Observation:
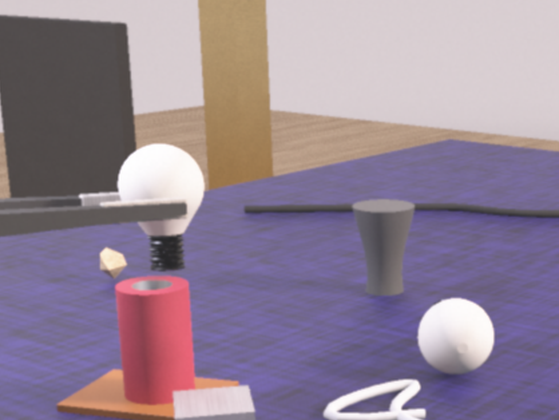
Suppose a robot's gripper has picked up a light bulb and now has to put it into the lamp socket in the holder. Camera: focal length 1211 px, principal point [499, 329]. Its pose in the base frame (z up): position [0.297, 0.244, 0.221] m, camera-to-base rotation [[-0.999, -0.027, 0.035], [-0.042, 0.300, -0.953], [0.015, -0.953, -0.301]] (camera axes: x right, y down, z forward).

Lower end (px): [168, 268]
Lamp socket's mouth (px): [152, 285]
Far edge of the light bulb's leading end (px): [167, 266]
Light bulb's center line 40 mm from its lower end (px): [160, 166]
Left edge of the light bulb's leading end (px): [150, 269]
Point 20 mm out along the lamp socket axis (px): [148, 234]
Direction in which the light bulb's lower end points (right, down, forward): [0.02, 0.98, 0.21]
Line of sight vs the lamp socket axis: 74.9°
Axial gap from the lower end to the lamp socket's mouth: 3.5 mm
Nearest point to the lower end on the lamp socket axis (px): [151, 276]
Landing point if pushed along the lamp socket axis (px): [168, 277]

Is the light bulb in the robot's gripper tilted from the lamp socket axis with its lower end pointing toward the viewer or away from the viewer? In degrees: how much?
Toward, 5.6°

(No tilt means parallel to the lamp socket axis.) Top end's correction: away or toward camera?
toward

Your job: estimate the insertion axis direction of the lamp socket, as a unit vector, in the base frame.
[0.00, 0.00, -1.00]

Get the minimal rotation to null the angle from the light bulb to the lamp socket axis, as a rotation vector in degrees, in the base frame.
[-5, -2, 0]

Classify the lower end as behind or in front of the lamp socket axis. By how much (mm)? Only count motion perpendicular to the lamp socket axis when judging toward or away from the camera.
Behind, 10.4 mm

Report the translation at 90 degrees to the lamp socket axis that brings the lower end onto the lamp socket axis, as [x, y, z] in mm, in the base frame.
[2.8, 11.9, 0.0]
